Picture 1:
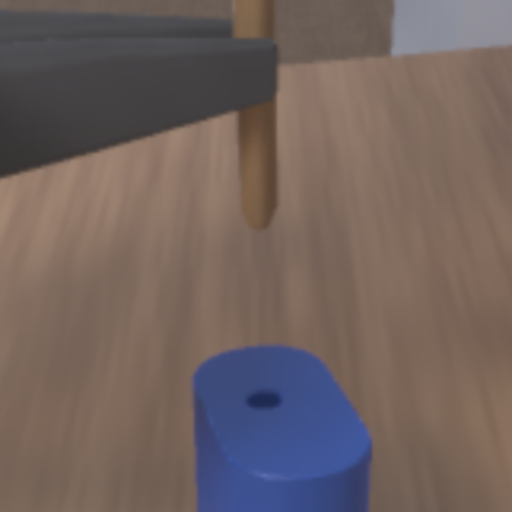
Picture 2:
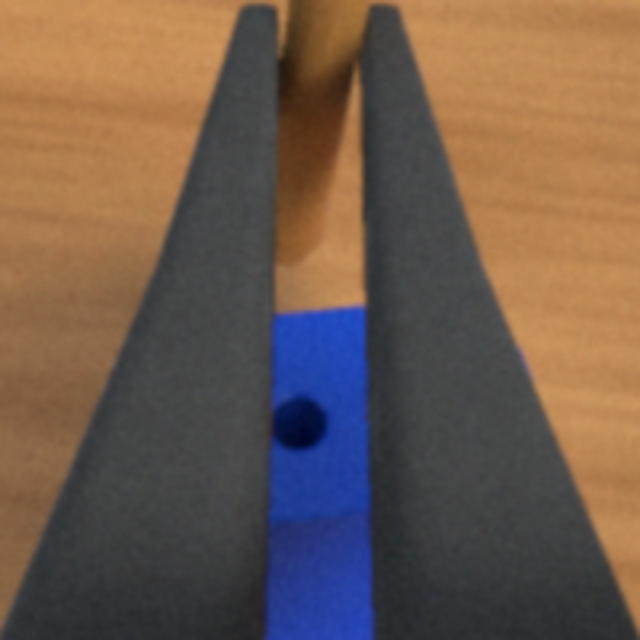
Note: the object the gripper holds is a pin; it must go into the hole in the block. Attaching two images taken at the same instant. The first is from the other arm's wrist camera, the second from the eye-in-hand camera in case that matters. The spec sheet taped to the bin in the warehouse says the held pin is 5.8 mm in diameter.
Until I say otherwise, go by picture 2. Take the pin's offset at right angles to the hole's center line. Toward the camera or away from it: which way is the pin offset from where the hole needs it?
Toward
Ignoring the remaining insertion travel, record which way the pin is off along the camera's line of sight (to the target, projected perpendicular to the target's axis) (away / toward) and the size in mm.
Toward, 1 mm
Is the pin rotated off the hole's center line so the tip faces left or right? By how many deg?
Left, 7 degrees
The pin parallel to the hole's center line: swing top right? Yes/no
No
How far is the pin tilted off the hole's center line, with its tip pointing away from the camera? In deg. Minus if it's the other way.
+2
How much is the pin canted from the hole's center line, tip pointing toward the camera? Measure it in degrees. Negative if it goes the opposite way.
-2
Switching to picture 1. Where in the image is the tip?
(259, 225)
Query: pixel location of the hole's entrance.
(264, 398)
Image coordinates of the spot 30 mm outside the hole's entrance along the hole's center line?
(263, 232)
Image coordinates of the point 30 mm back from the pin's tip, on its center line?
(254, 37)
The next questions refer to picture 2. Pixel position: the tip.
(287, 250)
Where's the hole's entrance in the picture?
(299, 420)
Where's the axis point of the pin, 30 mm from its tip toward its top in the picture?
(324, 26)
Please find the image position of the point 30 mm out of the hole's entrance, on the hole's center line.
(289, 253)
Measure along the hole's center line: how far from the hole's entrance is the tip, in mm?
31 mm
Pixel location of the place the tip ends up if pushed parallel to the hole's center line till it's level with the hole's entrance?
(298, 426)
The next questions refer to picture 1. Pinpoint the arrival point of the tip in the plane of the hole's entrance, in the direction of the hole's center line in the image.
(260, 398)
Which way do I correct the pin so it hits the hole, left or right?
right
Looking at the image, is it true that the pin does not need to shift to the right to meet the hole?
No
